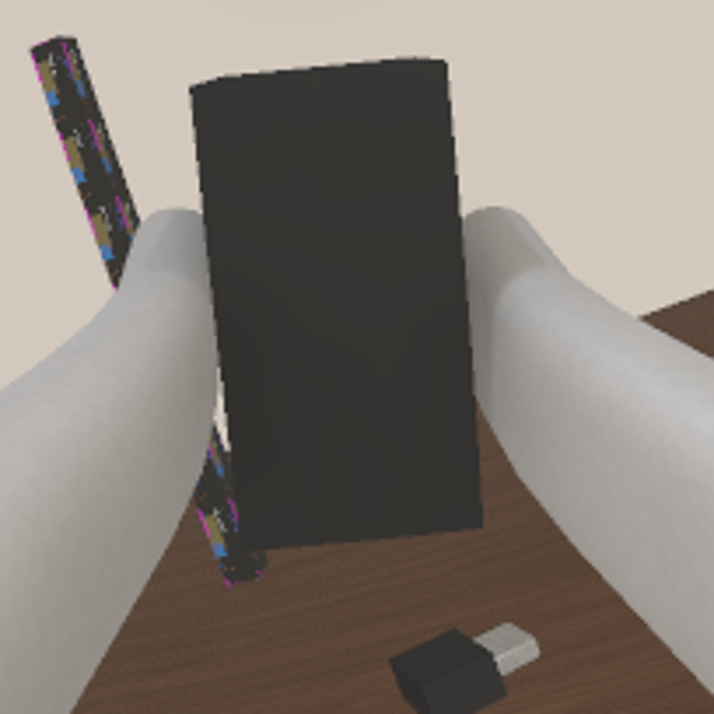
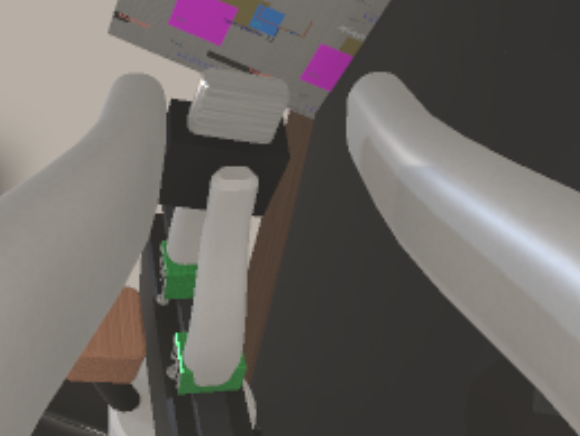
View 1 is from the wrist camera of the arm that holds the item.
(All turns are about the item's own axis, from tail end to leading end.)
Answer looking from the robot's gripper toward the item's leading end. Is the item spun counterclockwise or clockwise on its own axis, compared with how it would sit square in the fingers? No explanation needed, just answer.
counterclockwise

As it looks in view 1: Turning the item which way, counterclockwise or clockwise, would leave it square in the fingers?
clockwise

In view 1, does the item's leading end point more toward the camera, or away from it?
away

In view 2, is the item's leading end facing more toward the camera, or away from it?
toward
